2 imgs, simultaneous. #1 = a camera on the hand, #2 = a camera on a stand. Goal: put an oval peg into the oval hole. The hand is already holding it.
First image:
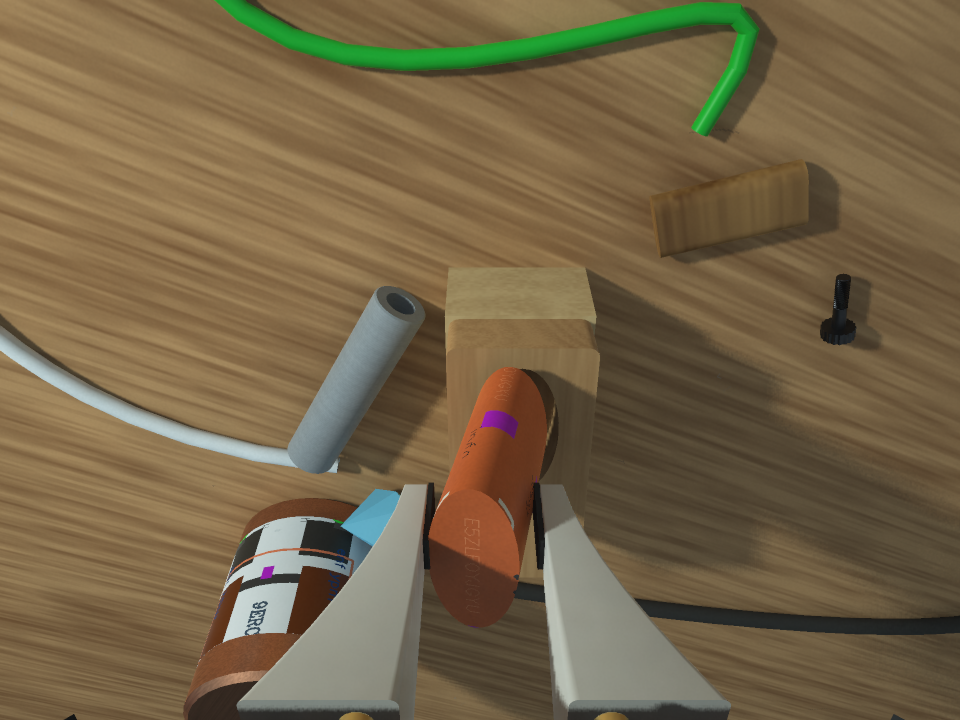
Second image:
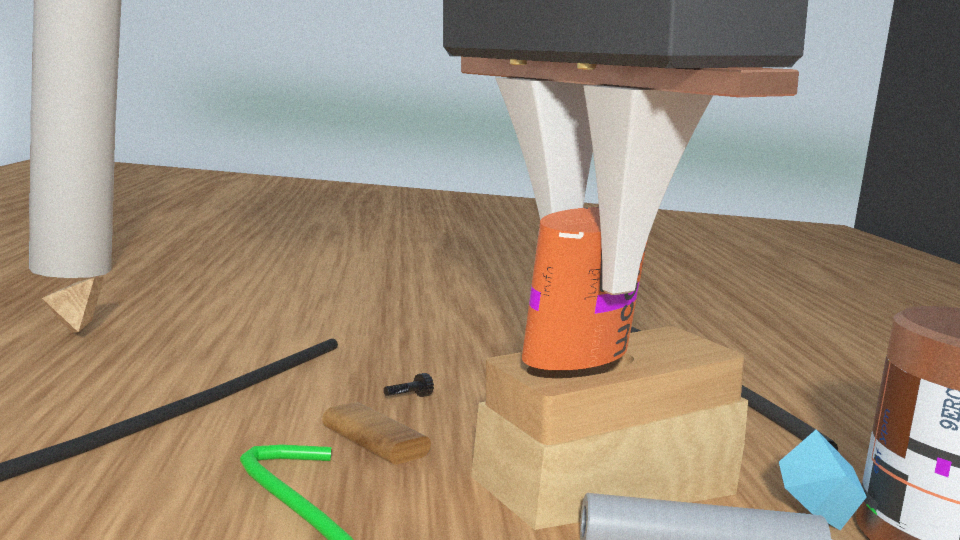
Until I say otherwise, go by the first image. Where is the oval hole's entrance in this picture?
(520,432)
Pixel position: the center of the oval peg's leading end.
(509,431)
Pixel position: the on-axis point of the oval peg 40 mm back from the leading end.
(477,545)
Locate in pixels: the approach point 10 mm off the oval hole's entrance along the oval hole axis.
(522,457)
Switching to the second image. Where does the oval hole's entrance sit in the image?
(581,364)
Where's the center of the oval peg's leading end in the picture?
(575,352)
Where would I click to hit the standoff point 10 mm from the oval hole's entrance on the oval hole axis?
(582,334)
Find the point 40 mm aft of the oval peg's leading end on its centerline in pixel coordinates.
(594,234)
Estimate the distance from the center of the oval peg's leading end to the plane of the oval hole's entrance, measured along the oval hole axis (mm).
5.5 mm
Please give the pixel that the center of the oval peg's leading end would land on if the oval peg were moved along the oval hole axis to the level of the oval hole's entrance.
(574,369)
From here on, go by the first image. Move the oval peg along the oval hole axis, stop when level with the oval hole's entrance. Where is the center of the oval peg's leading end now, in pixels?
(509,418)
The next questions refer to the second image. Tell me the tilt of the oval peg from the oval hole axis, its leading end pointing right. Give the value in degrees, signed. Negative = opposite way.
-6
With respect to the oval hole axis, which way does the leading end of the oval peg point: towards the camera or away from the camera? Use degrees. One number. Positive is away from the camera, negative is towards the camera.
9
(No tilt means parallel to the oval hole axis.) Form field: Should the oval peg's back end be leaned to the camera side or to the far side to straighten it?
The back end should be leaned 9° to the far side.
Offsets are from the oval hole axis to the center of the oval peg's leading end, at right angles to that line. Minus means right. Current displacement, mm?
1.9 mm
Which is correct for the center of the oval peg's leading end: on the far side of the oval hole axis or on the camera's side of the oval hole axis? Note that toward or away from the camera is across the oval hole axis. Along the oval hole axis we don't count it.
camera's side
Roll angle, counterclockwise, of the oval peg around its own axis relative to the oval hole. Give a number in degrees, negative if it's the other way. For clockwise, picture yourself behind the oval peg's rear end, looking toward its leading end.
0
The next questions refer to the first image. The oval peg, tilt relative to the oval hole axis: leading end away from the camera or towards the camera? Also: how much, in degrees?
away, 1 degree
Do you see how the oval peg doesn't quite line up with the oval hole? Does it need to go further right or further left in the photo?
It needs to go further right.
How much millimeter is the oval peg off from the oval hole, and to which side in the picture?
2.6 mm to the left
